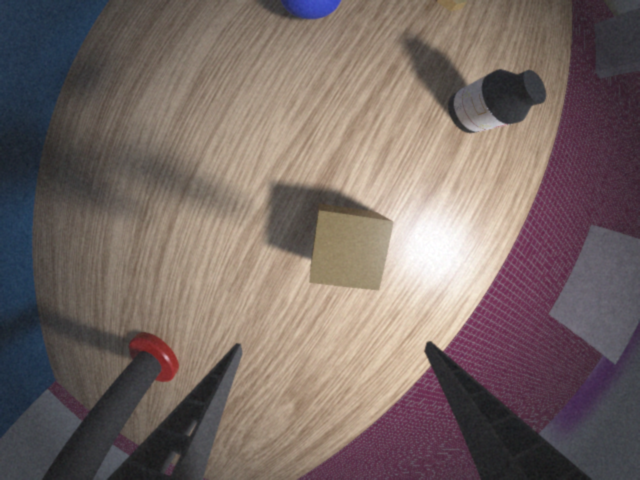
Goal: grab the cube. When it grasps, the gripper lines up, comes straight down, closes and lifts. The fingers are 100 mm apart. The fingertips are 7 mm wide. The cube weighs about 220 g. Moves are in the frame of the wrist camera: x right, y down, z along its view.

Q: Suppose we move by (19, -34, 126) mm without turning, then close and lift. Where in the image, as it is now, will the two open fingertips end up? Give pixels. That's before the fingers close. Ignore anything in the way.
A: (296, 263) and (394, 264)

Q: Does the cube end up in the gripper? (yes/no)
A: yes
